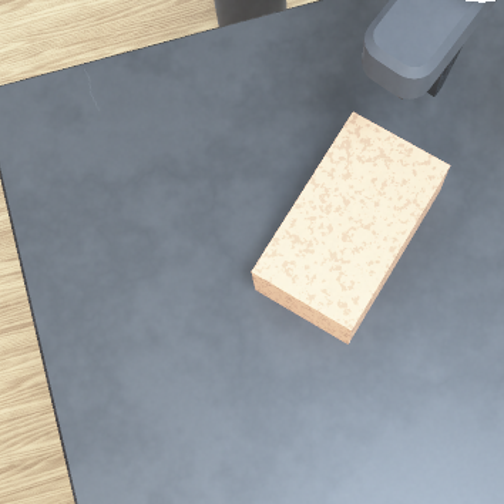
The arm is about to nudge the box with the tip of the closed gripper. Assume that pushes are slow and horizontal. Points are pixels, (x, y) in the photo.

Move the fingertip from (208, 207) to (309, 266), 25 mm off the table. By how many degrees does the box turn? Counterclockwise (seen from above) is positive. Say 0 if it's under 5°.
19
